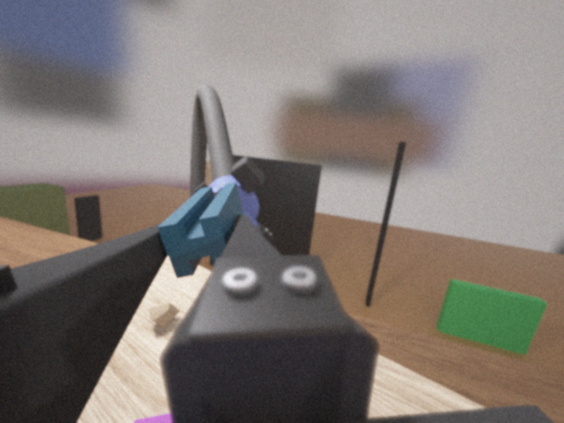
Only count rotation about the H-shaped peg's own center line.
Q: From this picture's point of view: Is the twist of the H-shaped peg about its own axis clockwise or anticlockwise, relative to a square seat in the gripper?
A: anticlockwise
